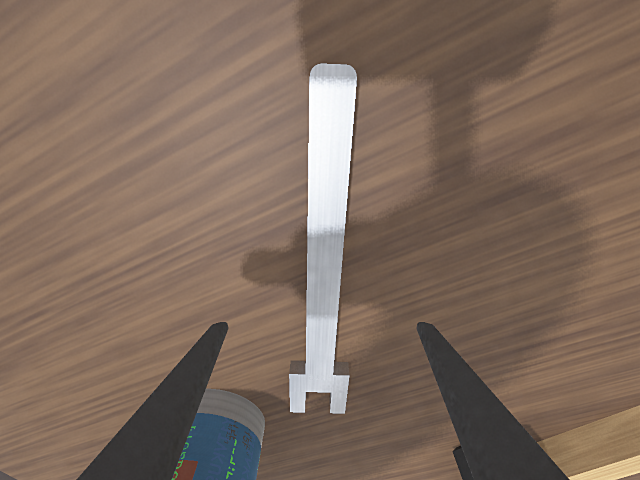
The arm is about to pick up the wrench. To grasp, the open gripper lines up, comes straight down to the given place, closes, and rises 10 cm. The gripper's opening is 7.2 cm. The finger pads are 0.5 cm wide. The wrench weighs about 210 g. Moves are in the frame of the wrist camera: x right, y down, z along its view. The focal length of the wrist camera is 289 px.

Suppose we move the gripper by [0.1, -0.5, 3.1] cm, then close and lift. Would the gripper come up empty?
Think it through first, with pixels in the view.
Open fingertips: [250, 296] and [398, 296]
Their height above the table: 0.2 cm
Way in: clear.
The fingers overlap it by 0.7 cm from their tips.
Width at the pads: 1.4 cm
Once gripped, the pads press on it head-on.
Weight: about 210 g
Center of mass: [322, 302], 0.1 cm horizontally from the middle of where it's gripped
The pads can hold that.
Answer: No.

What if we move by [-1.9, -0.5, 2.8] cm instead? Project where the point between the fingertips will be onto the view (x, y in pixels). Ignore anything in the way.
[281, 297]

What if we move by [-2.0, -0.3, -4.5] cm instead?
[235, 373]
